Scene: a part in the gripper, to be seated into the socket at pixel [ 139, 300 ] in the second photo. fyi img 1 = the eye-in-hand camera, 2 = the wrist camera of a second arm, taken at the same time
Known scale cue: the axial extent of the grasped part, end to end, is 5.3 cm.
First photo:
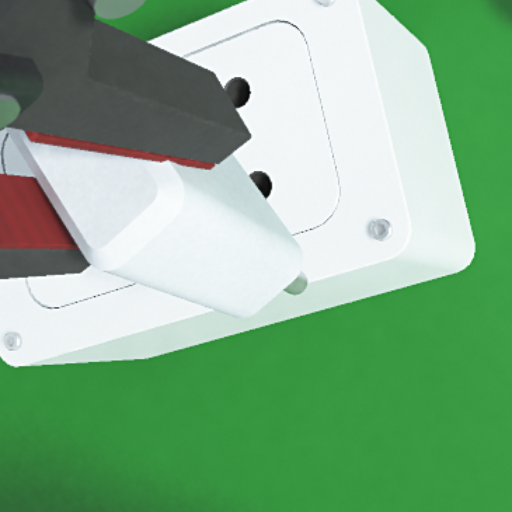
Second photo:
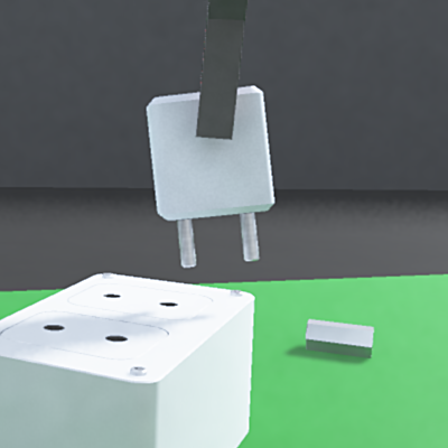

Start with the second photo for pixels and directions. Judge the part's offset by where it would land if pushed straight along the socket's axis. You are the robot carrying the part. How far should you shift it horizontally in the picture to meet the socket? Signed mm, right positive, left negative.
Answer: -24.2 mm
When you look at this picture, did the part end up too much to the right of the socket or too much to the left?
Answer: right
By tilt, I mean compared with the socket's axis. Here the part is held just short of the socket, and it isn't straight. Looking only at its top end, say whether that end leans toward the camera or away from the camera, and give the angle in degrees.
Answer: Away from the camera, 5°
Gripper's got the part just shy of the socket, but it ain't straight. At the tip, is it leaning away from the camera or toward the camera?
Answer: Toward
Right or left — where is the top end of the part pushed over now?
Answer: It is pushed over to the left.
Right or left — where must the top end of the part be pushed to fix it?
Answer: It must be pushed to the right.
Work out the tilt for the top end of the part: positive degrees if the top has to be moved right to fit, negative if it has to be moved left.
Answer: +8°
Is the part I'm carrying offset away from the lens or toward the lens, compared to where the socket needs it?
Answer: It's offset toward the lens.
